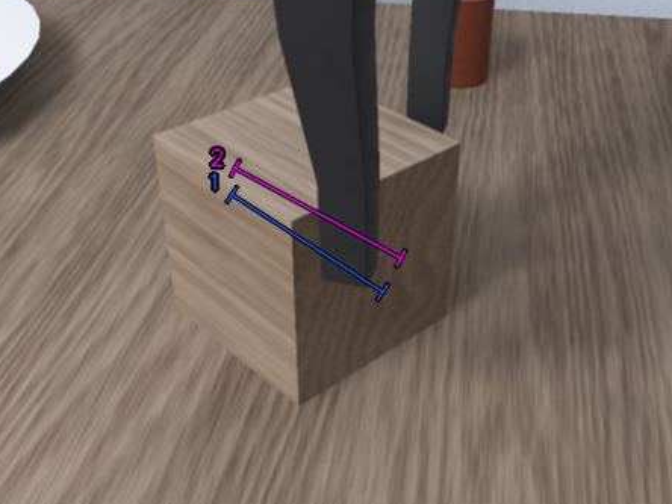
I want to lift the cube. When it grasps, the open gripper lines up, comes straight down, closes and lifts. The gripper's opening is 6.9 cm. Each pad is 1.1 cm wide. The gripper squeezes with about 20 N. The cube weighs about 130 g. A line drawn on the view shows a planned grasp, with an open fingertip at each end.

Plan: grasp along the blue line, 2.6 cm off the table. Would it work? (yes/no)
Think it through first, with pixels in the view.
Open fingertips: (231, 194) and (382, 291)
Way in: clear.
The fingers overlap it by 3.3 cm from their tips.
Width at the pads: 5.8 cm
Once gripped, the pads press on it head-on.
Weight: about 130 g
Center of mass: (308, 230), 0.1 cm horizontally from the middle of where it's gripped
The pads can hold that.
Answer: yes
